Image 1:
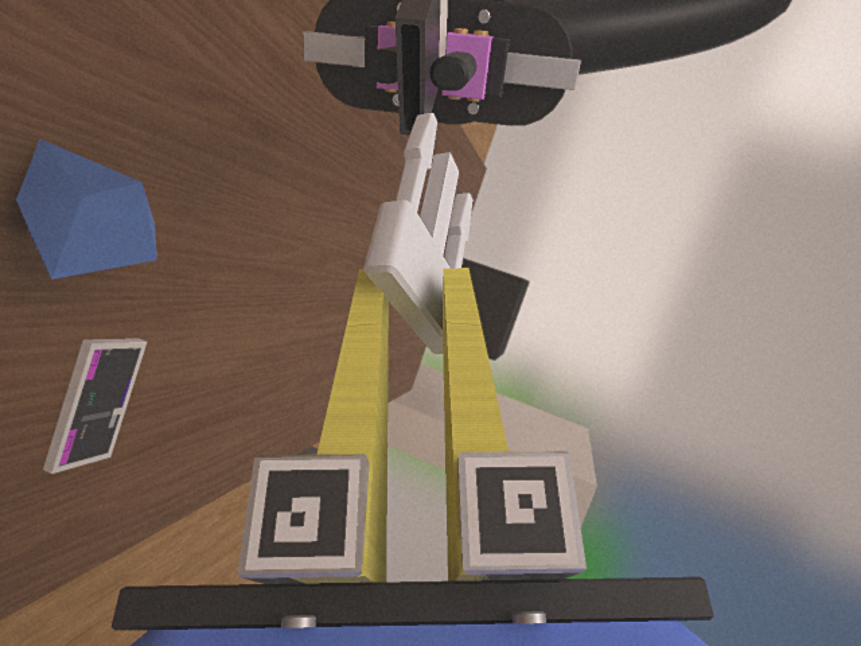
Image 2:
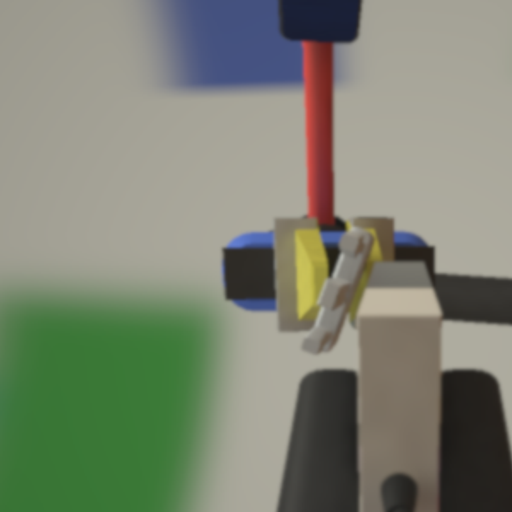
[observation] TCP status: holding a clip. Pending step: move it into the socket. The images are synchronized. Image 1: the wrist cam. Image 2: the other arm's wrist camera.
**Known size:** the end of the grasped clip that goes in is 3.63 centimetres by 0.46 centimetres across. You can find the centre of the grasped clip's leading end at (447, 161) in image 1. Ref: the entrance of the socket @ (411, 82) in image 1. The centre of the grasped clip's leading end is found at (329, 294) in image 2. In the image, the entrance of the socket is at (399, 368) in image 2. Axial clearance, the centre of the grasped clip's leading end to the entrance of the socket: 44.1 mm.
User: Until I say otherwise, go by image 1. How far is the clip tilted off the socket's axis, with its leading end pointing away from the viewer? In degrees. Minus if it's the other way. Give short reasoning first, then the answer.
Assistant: If it were straight, the clip would be seen about 40° from end-on
It's seen about 47° from end-on
Its tail end leans 47 - 40 = 7° away from the viewer, so its leading end points toward the viewer
=> -7

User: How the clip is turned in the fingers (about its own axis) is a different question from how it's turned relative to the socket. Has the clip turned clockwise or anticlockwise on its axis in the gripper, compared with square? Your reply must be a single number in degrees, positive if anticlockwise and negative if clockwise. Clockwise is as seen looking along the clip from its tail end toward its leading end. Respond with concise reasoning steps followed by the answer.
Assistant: Across its leading end, its midline runs from (439, 163) to (455, 160)
Square in the fingers, that would run from (438, 160) to (455, 163)
So it's rolled about 22° anticlockwise
=> 22

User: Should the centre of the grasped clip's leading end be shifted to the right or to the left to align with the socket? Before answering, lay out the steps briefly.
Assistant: Leading end at (447, 161), socket at (411, 82)
Gap along the axis ≈ 44.1 mm
Pushed straight in, it lands at (468, 69)
Its miss has a component of 51.4 px to the right
Scale that way ≈ 3.16 px/mm
Offset = 51.4 / 3.16 = 16.3 mm
=> Left

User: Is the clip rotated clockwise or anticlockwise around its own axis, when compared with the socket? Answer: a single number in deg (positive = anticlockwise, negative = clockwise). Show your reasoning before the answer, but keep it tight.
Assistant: Across its leading end, its midline runs from (439, 163) to (455, 160)
Matched to the socket, that would run from (438, 160) to (455, 162)
So it's rolled about 21° anticlockwise
=> 21

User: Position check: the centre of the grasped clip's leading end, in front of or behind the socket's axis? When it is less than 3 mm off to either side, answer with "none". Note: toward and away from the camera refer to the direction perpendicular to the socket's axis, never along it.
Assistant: In front

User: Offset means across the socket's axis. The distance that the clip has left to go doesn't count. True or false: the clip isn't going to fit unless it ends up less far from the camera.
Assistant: False

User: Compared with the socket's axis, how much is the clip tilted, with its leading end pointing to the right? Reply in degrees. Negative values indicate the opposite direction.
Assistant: -2
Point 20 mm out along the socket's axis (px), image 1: (398, 120)
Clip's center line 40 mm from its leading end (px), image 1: (420, 289)
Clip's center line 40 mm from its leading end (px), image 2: (343, 289)
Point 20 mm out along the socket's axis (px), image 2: (399, 342)
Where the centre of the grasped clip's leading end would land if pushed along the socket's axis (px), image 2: (303, 333)
